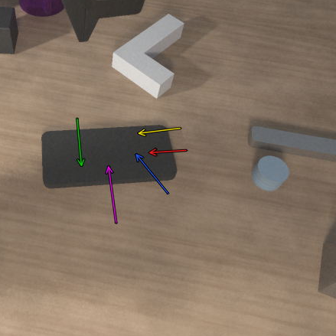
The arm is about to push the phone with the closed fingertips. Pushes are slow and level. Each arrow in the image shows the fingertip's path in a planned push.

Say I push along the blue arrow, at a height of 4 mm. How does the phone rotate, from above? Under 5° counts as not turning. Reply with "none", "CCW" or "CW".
CCW
